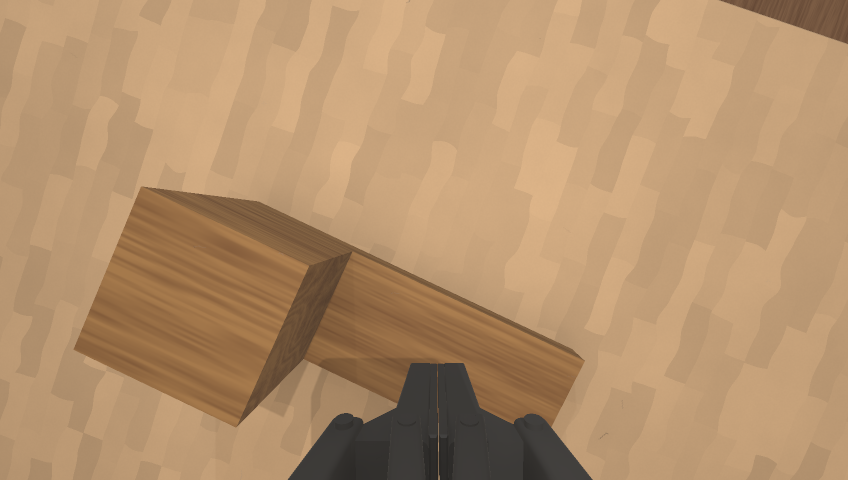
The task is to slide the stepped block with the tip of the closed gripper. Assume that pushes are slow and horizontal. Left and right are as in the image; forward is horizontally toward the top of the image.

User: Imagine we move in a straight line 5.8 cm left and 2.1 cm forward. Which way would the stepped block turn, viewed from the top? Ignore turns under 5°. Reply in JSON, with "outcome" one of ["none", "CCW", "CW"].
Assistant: {"outcome": "none"}
